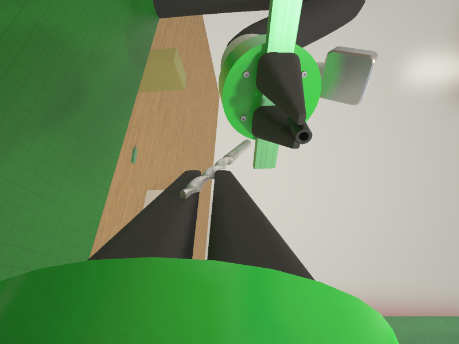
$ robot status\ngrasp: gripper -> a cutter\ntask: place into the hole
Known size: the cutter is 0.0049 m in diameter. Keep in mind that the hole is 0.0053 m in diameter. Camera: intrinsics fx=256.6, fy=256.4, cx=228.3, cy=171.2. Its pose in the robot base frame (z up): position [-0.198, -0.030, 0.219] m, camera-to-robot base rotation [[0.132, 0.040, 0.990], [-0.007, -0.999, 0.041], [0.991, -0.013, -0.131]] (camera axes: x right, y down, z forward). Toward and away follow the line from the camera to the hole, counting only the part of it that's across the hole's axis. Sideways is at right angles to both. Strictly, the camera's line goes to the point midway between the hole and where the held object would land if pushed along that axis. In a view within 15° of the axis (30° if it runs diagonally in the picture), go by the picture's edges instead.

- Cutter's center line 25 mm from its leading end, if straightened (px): (250, 168)
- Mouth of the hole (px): (303, 136)
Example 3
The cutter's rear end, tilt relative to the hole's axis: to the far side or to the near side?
Near side
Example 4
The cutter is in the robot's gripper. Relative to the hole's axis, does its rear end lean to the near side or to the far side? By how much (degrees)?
Near side, 21.1 degrees
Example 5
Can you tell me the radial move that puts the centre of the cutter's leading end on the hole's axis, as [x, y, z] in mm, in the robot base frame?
[2.6, 1.8, 32.0]
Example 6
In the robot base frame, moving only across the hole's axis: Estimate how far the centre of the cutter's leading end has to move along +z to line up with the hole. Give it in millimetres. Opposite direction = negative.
32
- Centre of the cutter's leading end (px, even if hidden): (247, 143)
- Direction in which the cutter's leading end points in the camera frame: [0.34, -0.32, 0.88]
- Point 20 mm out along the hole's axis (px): (313, 155)
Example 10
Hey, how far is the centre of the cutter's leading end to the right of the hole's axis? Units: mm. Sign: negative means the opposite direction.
-31
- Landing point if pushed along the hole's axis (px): (247, 140)
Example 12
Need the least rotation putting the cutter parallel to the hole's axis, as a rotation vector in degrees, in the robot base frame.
[-10, 16, 16]
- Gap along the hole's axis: 3 mm
